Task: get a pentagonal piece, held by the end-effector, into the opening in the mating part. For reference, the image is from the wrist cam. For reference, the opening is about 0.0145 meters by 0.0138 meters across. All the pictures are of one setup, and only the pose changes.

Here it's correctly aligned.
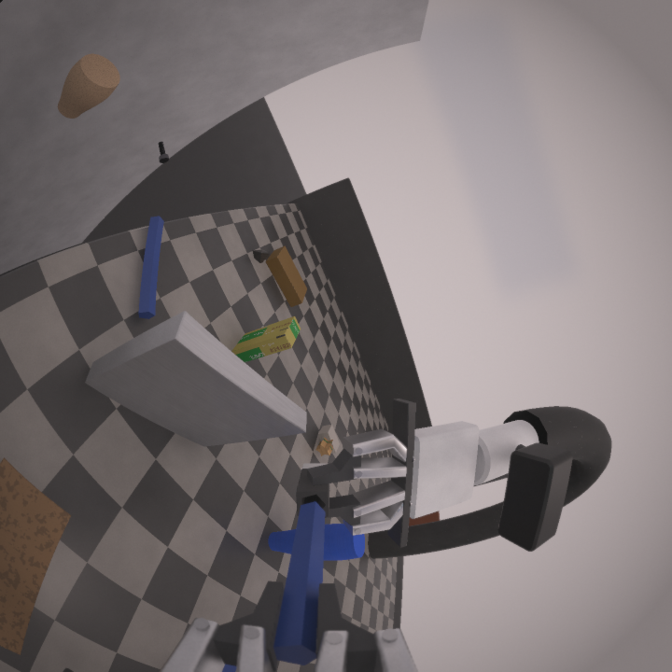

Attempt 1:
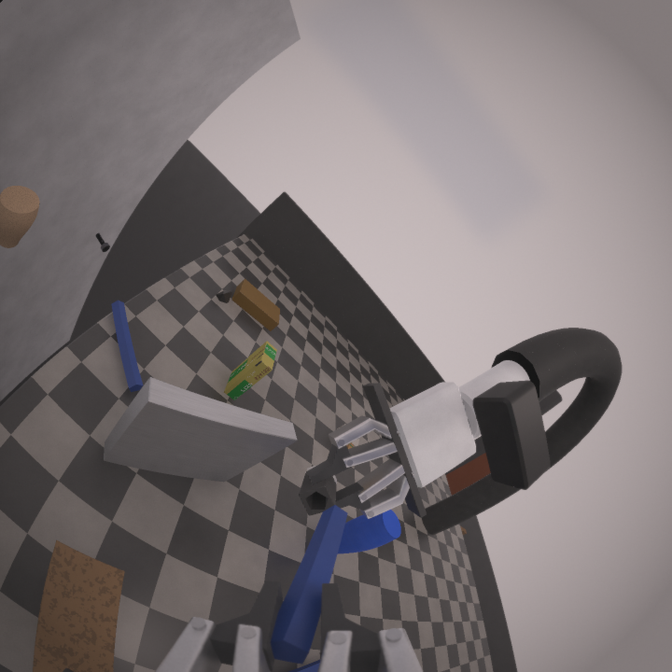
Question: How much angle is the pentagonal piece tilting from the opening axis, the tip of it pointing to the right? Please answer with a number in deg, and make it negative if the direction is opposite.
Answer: +7.3
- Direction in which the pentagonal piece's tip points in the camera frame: [0.14, 0.05, 0.99]

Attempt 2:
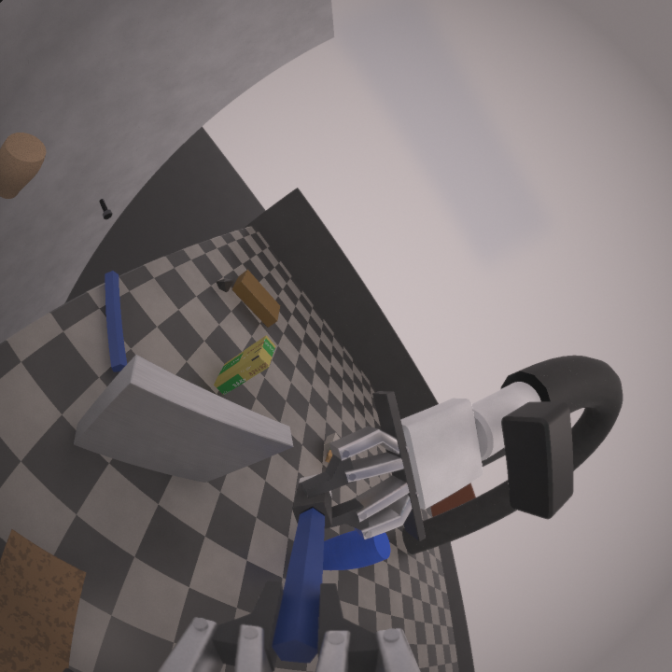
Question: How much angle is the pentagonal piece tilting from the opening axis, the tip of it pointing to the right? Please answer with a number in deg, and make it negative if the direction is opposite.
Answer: +0.2
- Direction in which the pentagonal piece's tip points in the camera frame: [-0.02, 0.09, 1.00]

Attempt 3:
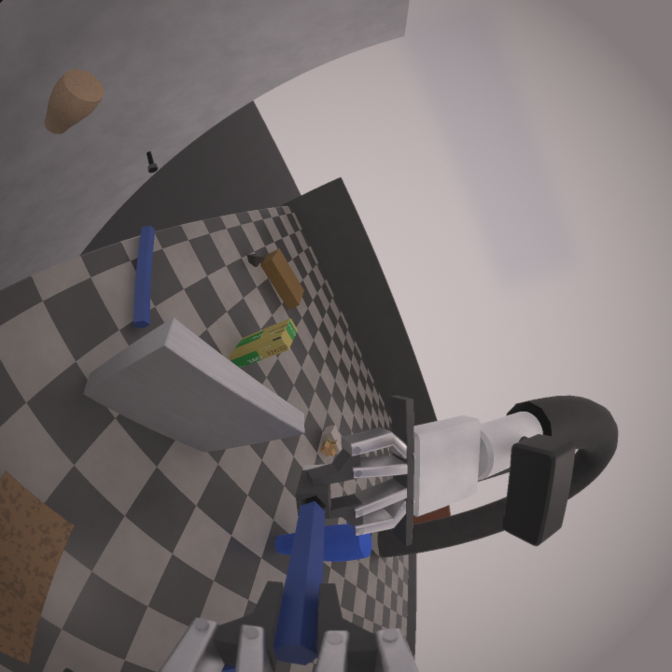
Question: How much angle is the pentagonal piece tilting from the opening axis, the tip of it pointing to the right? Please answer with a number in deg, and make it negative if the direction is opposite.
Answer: -0.7
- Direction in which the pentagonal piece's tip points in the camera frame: [-0.02, 0.02, 1.00]

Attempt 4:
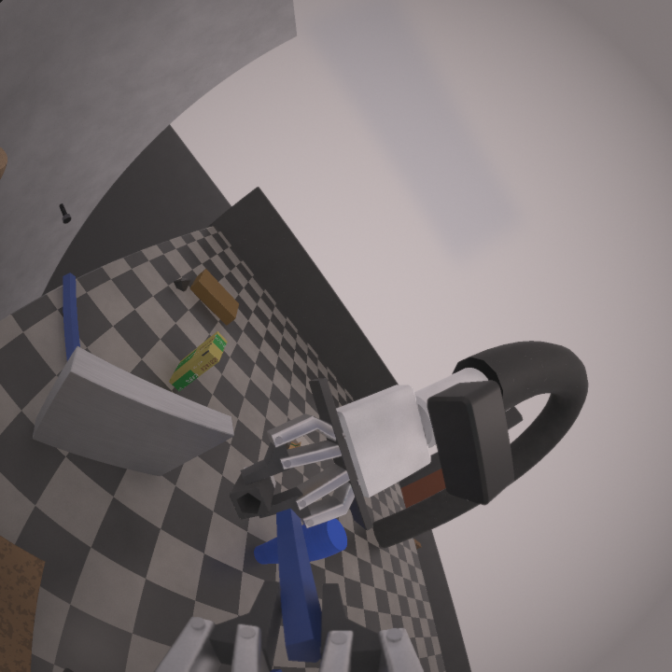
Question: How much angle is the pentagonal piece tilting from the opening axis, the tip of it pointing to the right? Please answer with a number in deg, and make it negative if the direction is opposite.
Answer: -5.0
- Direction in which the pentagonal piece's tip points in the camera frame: [-0.20, 0.08, 0.98]

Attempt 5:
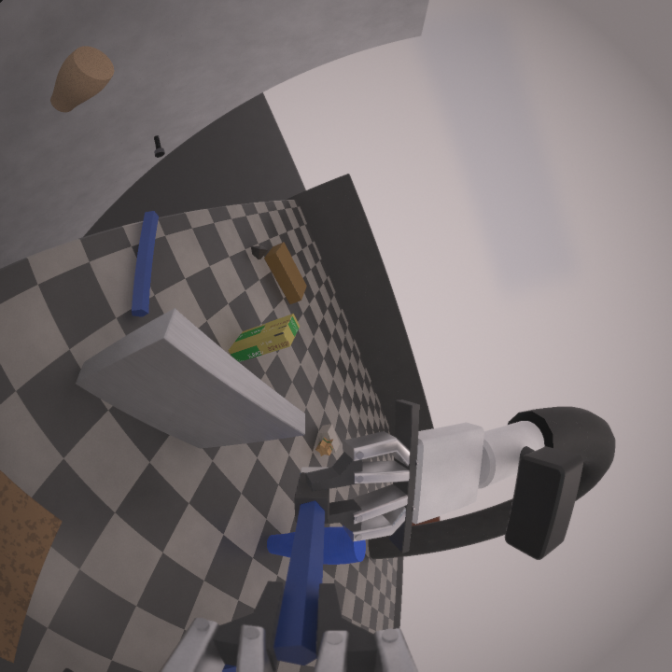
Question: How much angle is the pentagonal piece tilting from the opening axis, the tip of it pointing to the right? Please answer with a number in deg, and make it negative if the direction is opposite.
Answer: -0.1
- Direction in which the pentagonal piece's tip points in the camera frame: [-0.02, 0.01, 1.00]
